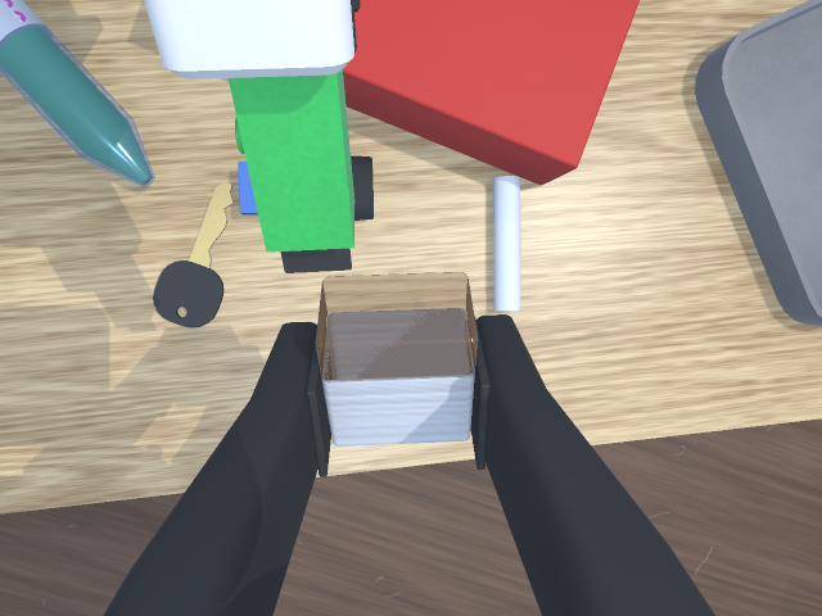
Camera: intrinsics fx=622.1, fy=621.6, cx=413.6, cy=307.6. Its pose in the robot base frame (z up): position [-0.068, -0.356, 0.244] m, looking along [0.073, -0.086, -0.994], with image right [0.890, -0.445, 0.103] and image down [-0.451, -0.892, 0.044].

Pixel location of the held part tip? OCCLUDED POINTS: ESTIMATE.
[319, 266]
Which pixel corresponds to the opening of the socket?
[395, 305]
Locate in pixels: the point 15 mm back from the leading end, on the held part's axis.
[303, 165]
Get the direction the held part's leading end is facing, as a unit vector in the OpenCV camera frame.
[0.02, 0.74, 0.67]
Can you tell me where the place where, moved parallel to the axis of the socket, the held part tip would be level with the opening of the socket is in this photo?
[327, 322]
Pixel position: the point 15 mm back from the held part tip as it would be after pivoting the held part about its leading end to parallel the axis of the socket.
[303, 165]
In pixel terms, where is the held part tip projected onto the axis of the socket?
[393, 250]
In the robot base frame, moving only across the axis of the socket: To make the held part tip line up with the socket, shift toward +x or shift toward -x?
+x
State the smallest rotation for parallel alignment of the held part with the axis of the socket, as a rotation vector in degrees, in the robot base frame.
[0, 0, 0]
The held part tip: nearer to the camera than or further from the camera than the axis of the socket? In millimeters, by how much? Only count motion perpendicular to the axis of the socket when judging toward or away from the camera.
2 mm nearer
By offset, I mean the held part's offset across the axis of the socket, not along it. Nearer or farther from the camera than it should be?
nearer
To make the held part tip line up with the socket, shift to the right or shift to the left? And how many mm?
10 mm right
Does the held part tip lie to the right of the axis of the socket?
no
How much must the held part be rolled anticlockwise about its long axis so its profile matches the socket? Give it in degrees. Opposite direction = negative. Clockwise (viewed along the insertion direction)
-1
